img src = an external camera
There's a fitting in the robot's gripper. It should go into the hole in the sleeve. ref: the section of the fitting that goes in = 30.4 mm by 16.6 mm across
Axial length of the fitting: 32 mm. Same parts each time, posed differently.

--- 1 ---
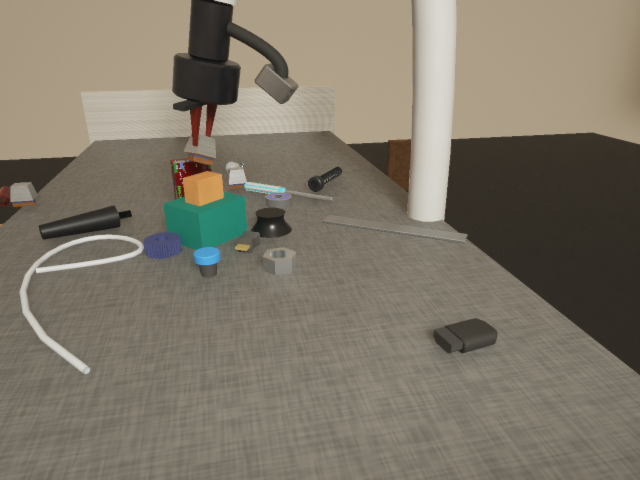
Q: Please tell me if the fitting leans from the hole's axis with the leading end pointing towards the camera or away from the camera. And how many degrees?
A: Towards, 15.6°

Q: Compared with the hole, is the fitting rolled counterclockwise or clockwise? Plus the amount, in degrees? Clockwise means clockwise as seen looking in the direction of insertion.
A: Clockwise, 2.3°

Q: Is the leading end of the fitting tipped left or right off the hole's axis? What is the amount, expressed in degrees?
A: Left, 15.4°

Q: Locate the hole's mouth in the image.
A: [202, 176]

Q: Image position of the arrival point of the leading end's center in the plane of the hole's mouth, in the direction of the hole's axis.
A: [199, 175]

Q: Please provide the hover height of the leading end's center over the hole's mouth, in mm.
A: 15.3 mm

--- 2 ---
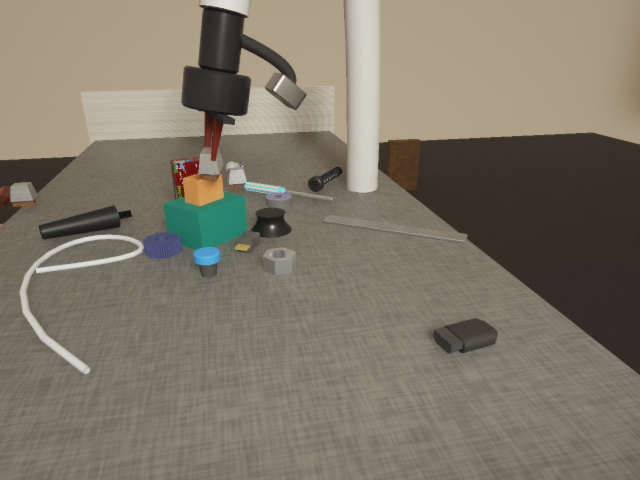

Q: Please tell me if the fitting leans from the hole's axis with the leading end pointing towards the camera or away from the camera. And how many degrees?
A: Away, 7.3°

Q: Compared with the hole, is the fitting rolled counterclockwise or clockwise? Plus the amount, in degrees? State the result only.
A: Counterclockwise, 35.2°

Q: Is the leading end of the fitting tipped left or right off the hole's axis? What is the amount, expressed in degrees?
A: 0.0°

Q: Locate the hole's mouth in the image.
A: [202, 176]

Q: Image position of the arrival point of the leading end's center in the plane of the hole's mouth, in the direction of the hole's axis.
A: [212, 178]

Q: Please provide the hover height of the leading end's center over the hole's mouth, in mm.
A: 2.2 mm

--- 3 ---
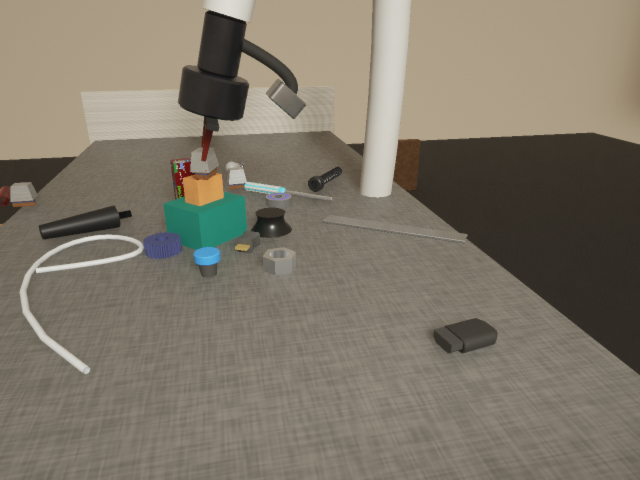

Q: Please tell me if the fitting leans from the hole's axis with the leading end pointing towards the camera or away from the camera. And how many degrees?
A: Away, 2.2°

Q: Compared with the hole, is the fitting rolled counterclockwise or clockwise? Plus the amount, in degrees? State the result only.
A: Counterclockwise, 23.8°

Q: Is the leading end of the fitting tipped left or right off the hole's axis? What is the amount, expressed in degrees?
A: Right, 1.7°

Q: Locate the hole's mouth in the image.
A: [202, 176]

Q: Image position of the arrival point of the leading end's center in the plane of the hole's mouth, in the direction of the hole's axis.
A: [206, 176]

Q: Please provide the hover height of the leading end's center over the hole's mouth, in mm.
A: 0.8 mm

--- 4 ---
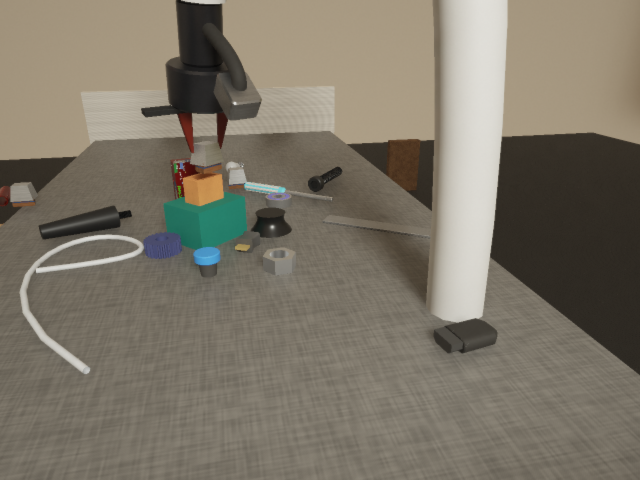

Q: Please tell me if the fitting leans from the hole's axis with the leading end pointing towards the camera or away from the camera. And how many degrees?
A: Towards, 1.3°

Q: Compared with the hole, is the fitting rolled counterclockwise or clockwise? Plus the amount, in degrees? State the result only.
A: Counterclockwise, 5.7°

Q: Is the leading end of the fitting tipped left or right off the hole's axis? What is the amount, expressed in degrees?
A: Left, 1.6°

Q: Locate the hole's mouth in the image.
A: [202, 176]

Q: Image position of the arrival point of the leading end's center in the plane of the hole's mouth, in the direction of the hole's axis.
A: [208, 180]

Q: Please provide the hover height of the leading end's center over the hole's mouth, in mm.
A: 11.8 mm

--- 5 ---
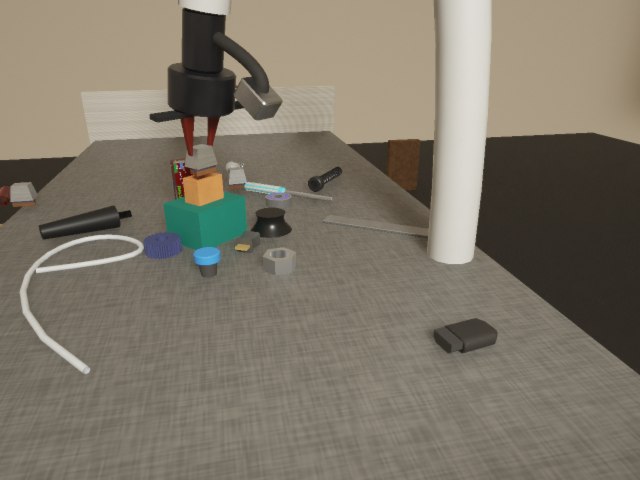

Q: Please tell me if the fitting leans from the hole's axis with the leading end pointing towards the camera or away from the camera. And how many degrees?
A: 0.0°

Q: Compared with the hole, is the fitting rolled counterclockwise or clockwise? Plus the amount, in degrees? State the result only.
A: 0.0°

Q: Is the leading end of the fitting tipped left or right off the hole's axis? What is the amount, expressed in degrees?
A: 0.0°

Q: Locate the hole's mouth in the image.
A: [202, 176]

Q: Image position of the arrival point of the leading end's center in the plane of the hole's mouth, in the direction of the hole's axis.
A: [202, 176]

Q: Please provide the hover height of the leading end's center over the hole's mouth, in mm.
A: 3.7 mm

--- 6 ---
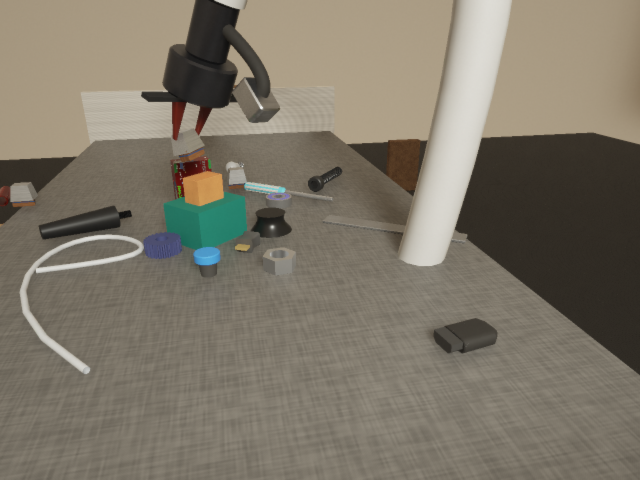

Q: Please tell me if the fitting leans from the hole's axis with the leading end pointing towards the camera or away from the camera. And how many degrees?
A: Towards, 5.4°

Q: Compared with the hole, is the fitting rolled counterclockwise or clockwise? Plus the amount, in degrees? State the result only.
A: Counterclockwise, 13.2°

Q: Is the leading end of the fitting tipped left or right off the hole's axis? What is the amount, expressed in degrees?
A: Right, 14.1°

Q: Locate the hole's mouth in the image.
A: [202, 176]

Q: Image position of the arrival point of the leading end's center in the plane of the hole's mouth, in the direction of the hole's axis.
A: [194, 177]

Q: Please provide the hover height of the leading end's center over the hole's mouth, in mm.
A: 23.2 mm

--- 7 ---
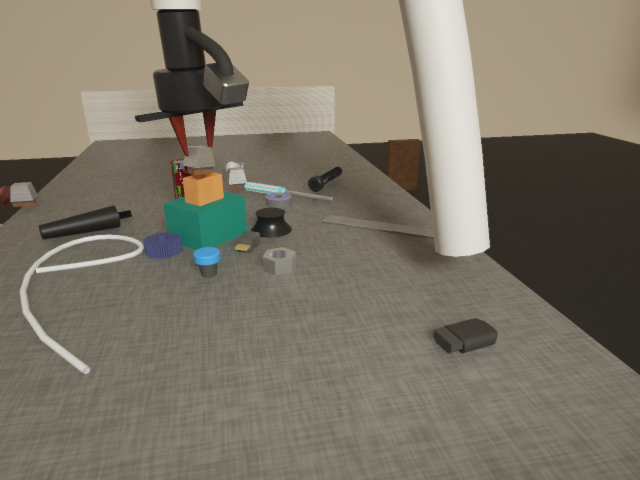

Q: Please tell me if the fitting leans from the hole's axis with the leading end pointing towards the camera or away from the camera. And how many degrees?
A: Towards, 5.7°

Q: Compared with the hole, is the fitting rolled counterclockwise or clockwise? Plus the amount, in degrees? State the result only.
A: Counterclockwise, 1.4°

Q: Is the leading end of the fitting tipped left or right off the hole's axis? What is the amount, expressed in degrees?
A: Left, 5.9°

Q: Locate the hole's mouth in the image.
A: [202, 176]

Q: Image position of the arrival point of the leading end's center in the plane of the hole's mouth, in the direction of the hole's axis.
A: [199, 175]

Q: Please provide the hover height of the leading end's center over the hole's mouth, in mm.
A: 2.2 mm

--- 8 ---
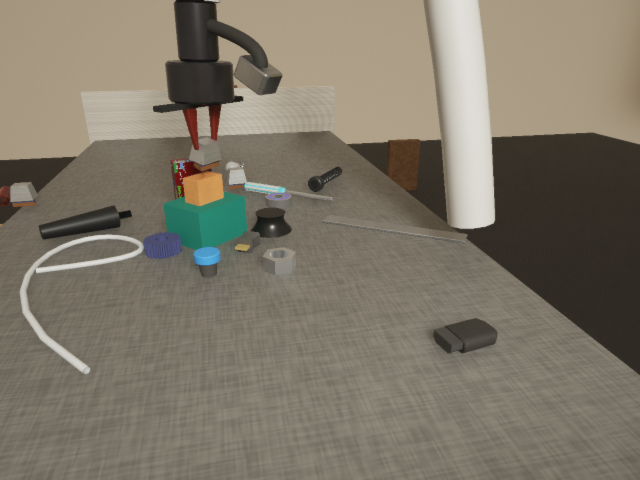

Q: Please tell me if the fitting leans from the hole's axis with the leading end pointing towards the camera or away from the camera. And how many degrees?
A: Away, 8.1°

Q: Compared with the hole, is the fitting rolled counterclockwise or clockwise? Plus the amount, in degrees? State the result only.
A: Counterclockwise, 3.6°

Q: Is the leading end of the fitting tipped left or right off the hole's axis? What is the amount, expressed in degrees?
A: Left, 6.6°

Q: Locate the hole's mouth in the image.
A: [202, 176]

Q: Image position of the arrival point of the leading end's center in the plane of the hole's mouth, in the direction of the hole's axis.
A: [205, 175]

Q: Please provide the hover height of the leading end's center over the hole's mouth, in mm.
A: 10.2 mm
